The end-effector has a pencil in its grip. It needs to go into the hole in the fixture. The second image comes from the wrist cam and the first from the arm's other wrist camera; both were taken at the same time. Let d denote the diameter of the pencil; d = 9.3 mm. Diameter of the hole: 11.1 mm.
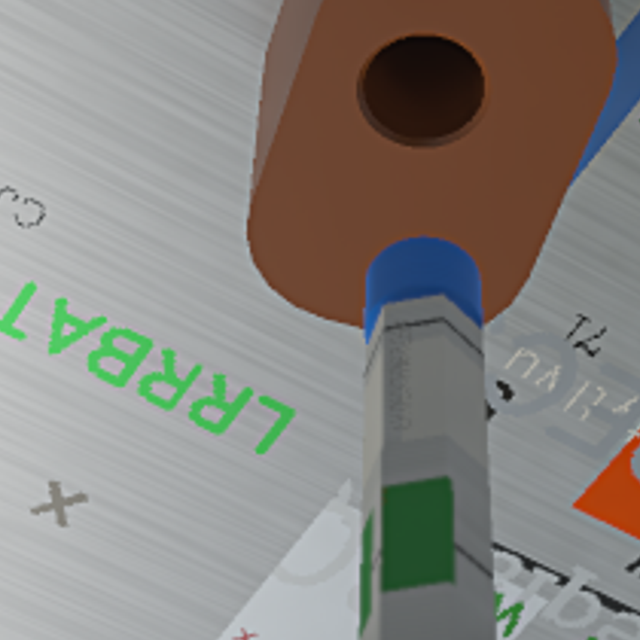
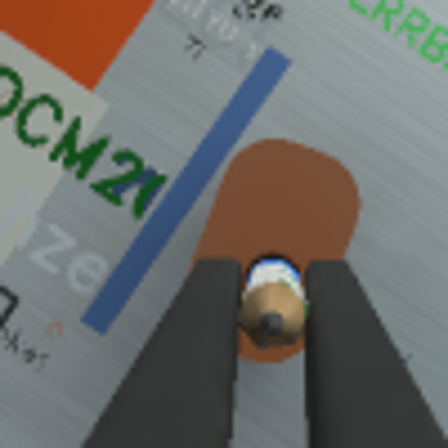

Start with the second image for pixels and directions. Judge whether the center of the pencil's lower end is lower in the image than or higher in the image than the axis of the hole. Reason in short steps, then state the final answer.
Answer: Leading end at (273, 286), hole at (271, 283)
Gap along the axis ≈ 28.0 mm
Pushed straight in, it lands at (272, 279)
Its miss has a component of 3.6 px toward the top of the picture
Scale that way ≈ 5.11 px/mm
Offset = 3.6 / 5.11 = 0.7 mm
=> Higher
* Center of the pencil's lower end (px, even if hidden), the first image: (423, 277)
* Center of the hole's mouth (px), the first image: (424, 91)
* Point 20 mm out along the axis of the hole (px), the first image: (425, 214)
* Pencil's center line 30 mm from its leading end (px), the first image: (425, 525)
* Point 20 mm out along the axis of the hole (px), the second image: (271, 288)
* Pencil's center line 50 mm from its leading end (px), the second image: (272, 304)
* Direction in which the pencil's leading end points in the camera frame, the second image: [0.01, -0.07, 1.00]
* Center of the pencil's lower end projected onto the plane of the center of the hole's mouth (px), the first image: (421, 97)
